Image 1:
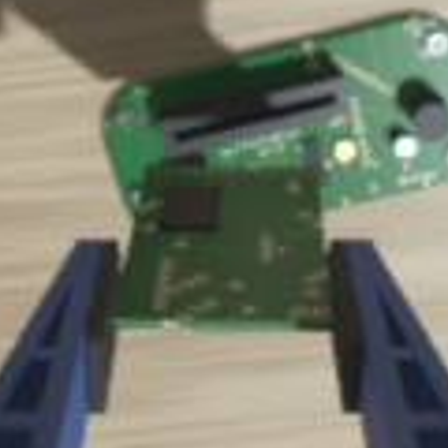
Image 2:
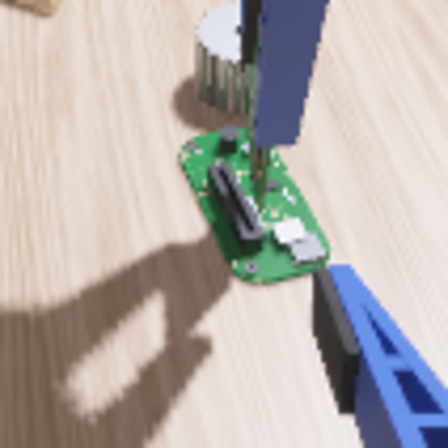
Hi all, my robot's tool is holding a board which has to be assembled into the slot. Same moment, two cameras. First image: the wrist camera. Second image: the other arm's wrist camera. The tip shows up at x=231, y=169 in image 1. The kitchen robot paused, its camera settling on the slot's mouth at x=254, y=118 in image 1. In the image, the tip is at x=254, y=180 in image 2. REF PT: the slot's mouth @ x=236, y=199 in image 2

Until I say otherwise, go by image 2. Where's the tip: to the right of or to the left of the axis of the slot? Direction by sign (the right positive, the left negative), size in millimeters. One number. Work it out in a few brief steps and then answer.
Tip at x=254, y=180, slot at x=236, y=199
Gap along the axis ≈ 11.6 mm
Pushed straight in, it lands at x=251, y=207
Its miss has a component of 16.1 px to the right
Scale that way ≈ 3.36 px/mm
Offset = 16.1 / 3.36 = 4.8 mm
Answer: 4.8
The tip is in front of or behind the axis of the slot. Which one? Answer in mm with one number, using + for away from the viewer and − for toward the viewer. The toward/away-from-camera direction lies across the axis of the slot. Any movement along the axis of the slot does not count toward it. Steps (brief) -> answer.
Image 2: tip at x=254, y=180, slot at x=236, y=199
Image 1: tip at x=231, y=169, slot at x=254, y=118
Let g be the gap along the axis, d the offset away from image 2's camera, and s the offset to the right in image 2
s ≈ 4.8 mm
In image 2 it looks 5.9 mm out along the axis: 0.69 g + 0.72 d - 0.01 s = 5.9
In image 1 it looks -3.9 mm across the axis (right is positive): 0.98 d - 0.22 s = -3.9
Solving: g = 11.6 mm, d = -2.9 mm
Answer: -2.9
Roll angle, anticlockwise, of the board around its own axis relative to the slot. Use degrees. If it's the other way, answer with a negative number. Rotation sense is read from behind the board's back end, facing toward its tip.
-15
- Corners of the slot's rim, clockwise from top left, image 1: x=171, y=131, x=334, y=92, x=337, y=104, x=175, y=144
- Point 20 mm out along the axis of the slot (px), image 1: x=256, y=166
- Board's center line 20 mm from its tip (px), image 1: x=228, y=226
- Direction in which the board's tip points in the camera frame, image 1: [0.03, -0.42, 0.91]
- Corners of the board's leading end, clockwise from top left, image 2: x=246, y=147, x=251, y=146, x=262, y=215, x=256, y=215
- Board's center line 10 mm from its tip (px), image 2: x=256, y=155
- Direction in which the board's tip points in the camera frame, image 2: [0.01, 0.66, 0.75]
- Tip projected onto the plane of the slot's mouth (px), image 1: x=231, y=141
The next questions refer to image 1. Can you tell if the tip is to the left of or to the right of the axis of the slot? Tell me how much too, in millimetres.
3.8 mm left
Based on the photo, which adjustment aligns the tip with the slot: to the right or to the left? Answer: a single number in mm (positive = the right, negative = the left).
3.8
